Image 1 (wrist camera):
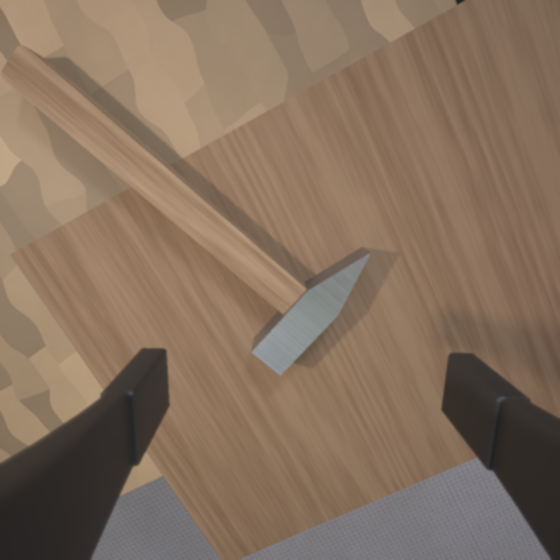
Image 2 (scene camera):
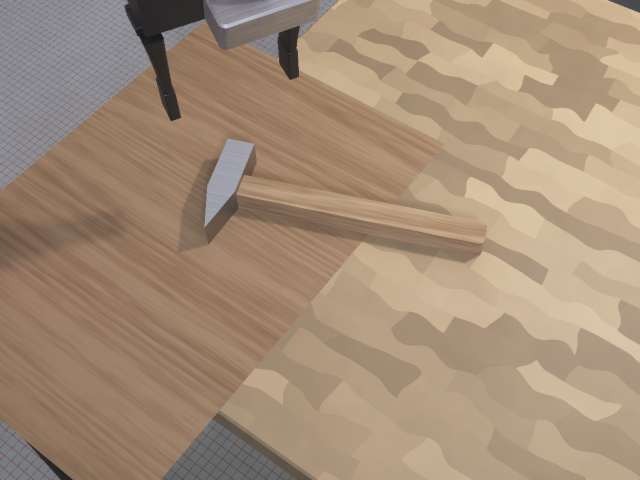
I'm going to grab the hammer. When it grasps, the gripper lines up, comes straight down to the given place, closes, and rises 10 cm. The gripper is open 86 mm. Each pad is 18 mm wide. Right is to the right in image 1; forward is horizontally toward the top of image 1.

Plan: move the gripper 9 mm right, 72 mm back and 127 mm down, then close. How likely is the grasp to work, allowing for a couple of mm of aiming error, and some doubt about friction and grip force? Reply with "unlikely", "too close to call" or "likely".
unlikely
